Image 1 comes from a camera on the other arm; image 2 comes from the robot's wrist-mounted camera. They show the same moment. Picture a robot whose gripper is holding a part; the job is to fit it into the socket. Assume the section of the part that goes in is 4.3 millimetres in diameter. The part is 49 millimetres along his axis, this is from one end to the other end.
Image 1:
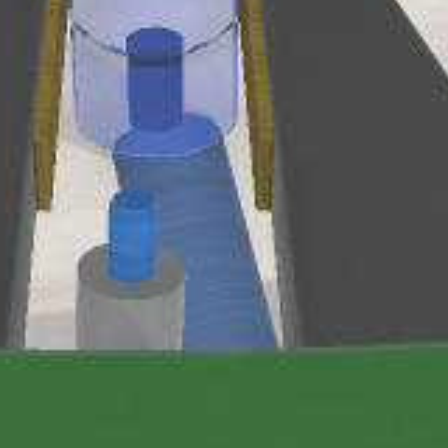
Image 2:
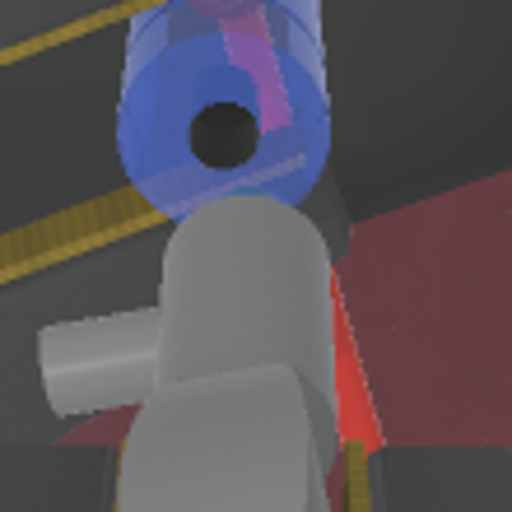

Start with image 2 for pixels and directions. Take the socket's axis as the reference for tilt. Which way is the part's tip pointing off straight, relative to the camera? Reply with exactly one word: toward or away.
toward
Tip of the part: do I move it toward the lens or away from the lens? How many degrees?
Away from the lens, 4°
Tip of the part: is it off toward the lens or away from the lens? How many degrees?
Toward the lens, 4°
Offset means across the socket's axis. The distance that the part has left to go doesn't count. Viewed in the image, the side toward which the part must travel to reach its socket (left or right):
Left
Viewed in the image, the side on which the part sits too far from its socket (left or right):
Right
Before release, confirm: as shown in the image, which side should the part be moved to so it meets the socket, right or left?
Left
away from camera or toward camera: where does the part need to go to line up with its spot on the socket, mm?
toward camera, 1.6 mm
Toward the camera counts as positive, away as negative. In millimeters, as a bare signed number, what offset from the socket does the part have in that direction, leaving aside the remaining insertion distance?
-1.6
